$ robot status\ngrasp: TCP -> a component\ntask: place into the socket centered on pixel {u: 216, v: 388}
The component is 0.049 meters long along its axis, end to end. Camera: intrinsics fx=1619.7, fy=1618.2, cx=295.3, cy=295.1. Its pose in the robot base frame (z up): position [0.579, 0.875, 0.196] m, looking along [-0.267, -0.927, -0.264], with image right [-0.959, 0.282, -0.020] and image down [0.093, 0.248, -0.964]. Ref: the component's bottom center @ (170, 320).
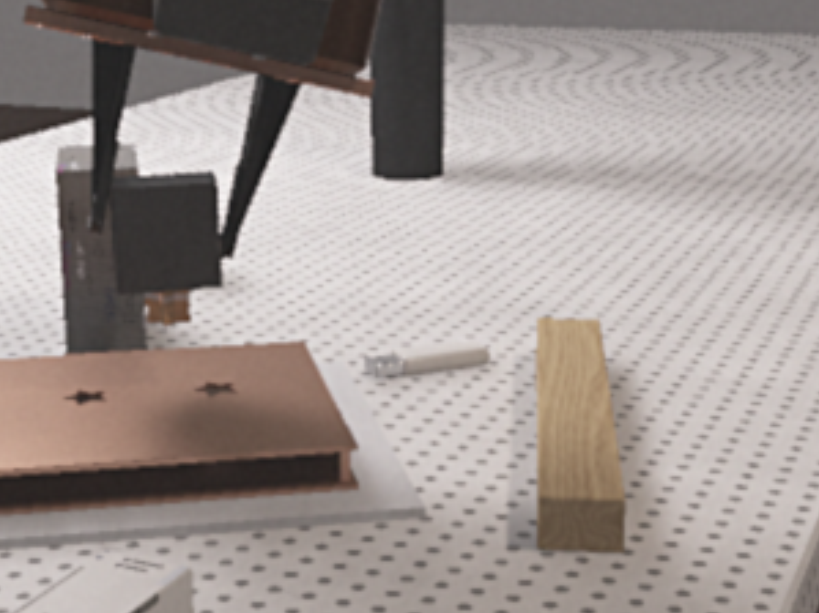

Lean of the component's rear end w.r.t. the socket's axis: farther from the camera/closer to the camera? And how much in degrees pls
0°
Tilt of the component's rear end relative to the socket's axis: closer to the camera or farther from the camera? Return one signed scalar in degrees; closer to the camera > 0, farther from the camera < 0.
0
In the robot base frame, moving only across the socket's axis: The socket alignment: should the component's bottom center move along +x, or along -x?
-x
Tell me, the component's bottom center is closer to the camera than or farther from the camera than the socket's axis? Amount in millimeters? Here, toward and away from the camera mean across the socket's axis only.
Hard to tell from this view: probably between 4 mm closer and 9 mm farther. I'd look again from closer, or from another side.
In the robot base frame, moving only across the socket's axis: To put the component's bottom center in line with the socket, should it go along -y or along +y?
+y
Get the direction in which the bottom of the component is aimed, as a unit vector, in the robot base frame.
[-0.02, 0.00, -1.00]
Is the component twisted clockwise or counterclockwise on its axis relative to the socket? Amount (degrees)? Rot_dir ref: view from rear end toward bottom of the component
Hard to tell from this view: somewhere between 5° clockwise and 24° counterclockwise. A closer look or another angle would help.
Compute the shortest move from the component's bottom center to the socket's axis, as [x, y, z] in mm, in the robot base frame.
[-13.0, 9.2, 0.0]
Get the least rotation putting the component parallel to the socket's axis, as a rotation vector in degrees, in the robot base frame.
[0, -1, 0]
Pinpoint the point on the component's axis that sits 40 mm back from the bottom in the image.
(164, 206)
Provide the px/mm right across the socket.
2.9
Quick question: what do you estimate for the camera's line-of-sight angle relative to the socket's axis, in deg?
71°
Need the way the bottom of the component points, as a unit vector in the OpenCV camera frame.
[0.04, 0.96, 0.27]
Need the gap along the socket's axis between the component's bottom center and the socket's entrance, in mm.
23 mm
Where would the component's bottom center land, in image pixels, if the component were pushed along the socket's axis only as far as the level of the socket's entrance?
(173, 384)
